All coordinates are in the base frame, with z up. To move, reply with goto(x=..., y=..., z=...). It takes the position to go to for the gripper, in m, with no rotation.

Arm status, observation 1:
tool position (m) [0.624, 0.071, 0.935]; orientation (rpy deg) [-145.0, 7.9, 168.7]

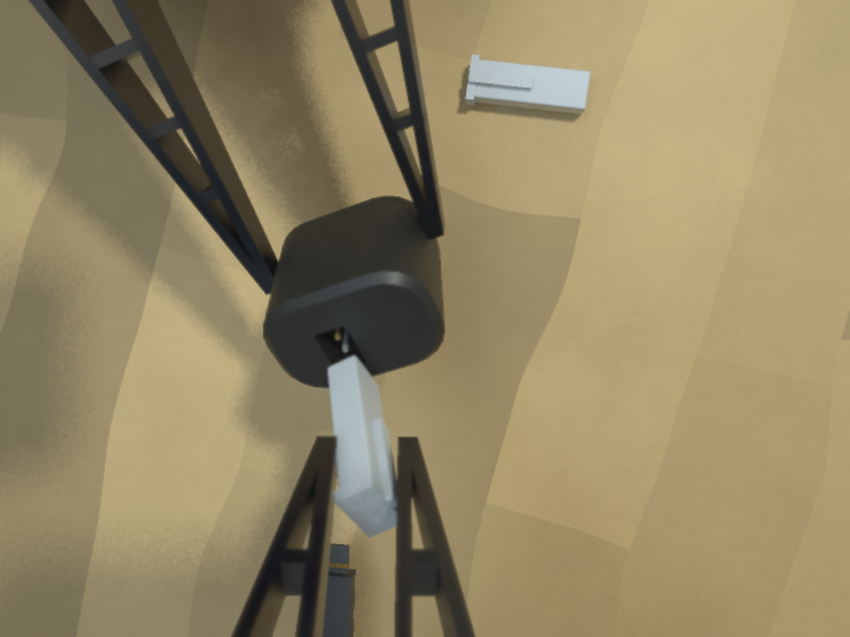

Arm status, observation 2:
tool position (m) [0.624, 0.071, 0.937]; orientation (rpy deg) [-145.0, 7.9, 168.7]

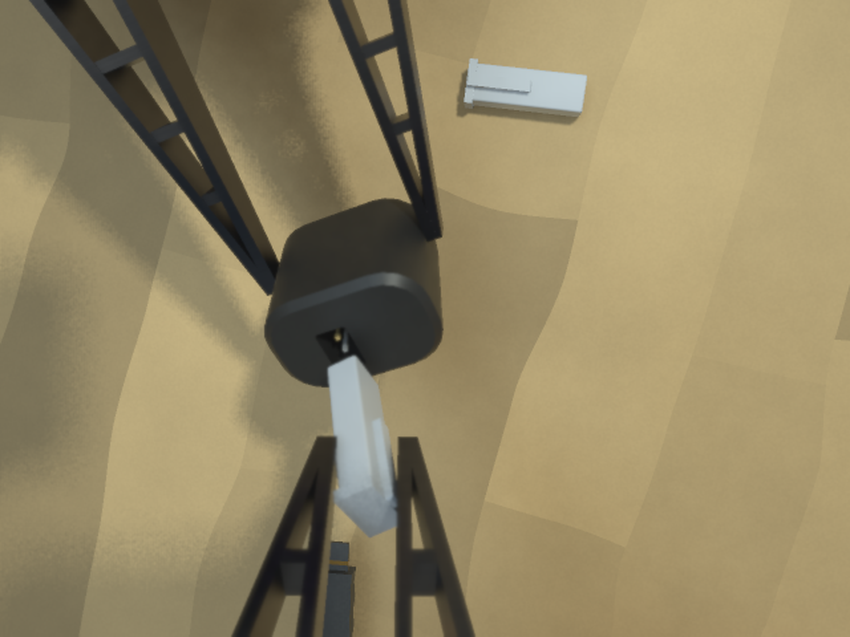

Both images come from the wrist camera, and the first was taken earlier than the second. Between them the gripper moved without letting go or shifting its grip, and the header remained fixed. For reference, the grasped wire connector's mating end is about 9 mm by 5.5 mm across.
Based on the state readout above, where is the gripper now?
[0.624, 0.071, 0.937]
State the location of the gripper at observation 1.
[0.624, 0.071, 0.935]
